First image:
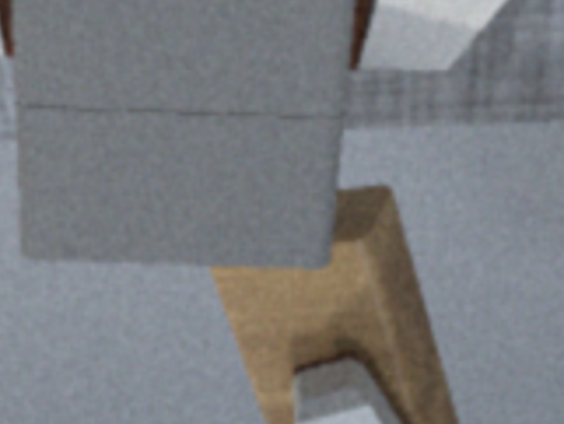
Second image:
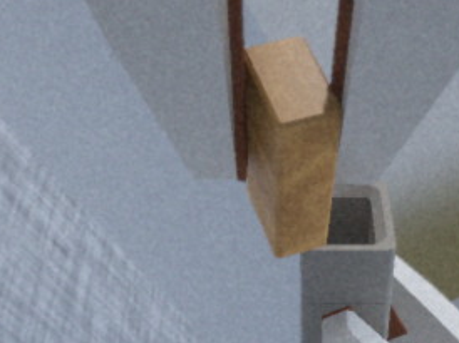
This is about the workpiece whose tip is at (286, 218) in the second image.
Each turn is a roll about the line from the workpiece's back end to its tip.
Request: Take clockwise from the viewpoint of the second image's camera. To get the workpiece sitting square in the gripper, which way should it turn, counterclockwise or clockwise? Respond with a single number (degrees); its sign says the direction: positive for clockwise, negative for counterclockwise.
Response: 21

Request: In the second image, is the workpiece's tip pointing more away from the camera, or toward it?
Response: Away

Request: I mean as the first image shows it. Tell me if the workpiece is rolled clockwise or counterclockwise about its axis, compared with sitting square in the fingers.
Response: Clockwise
